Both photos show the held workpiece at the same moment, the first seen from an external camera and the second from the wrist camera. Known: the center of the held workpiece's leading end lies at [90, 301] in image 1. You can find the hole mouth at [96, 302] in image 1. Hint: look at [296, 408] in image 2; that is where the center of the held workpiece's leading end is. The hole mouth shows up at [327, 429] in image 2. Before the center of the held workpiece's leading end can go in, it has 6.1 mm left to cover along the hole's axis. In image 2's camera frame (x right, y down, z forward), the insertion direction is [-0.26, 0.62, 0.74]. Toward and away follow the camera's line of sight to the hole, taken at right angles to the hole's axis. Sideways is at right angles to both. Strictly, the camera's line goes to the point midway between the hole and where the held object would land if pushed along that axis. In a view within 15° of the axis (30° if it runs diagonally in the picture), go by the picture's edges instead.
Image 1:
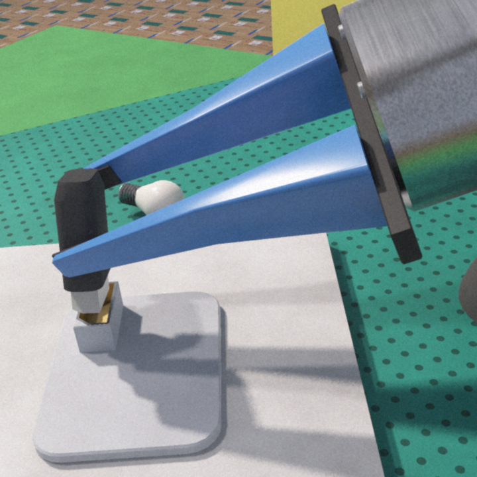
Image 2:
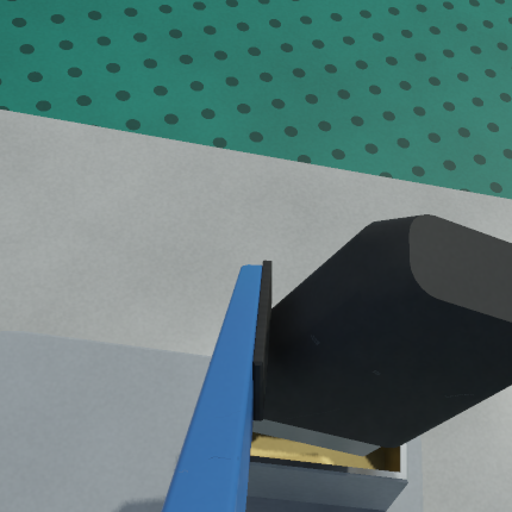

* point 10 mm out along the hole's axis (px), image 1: [91, 282]
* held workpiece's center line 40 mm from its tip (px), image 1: [80, 199]
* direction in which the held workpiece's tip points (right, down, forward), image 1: [0.03, 0.95, 0.30]
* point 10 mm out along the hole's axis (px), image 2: [341, 403]
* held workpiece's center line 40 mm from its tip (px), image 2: [446, 305]
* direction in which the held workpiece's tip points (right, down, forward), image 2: [-0.52, 0.51, 0.69]
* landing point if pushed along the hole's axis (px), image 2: [289, 424]
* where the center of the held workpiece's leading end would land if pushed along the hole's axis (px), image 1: [93, 313]

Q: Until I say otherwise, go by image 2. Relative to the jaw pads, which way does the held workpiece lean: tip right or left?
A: left

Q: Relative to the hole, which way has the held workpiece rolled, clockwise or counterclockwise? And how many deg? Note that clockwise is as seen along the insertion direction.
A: counterclockwise, 1°

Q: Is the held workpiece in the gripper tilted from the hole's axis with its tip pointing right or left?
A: left
